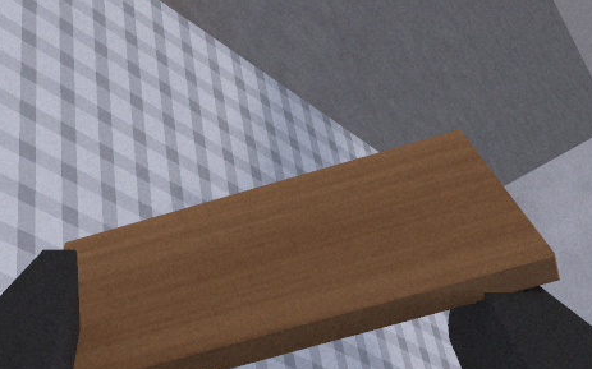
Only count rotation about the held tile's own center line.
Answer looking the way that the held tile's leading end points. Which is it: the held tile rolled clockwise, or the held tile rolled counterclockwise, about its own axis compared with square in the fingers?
counterclockwise

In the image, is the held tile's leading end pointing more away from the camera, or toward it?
away
